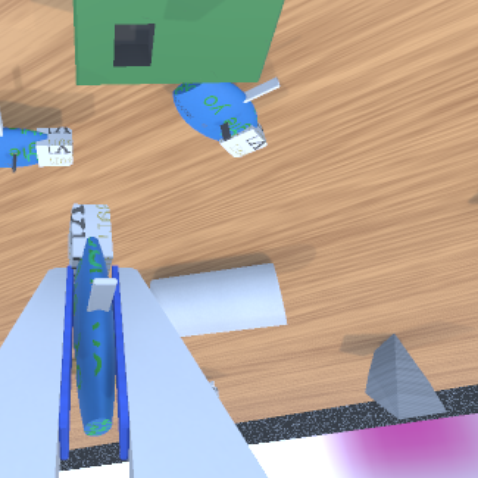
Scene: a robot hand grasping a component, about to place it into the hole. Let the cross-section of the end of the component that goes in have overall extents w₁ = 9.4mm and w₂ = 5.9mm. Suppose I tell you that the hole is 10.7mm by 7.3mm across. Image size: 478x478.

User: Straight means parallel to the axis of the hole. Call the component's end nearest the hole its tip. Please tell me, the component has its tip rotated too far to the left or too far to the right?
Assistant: Too far to the left.
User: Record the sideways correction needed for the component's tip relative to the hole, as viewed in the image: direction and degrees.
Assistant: Right, 2°
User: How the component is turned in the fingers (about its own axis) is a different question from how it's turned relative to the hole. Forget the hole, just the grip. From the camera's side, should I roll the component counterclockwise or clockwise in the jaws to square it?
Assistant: counterclockwise
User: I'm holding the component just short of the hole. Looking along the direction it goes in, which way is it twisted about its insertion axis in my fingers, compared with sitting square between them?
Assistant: Clockwise
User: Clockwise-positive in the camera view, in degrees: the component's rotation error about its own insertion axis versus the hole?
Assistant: 5°
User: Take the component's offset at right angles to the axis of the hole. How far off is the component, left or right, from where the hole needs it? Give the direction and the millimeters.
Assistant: 9.6 mm left
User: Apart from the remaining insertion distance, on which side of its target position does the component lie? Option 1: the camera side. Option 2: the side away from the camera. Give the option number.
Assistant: 2
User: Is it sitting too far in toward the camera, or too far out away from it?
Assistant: Too far out away from it
